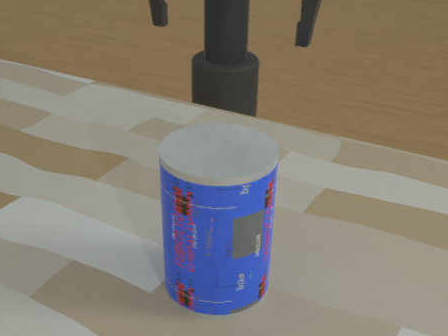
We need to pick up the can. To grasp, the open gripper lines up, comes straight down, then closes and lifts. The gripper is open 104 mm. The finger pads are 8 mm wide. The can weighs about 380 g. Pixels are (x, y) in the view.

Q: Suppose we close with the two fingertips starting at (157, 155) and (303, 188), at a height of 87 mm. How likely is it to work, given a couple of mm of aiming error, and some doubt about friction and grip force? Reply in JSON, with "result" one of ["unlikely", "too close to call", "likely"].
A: {"result": "likely"}
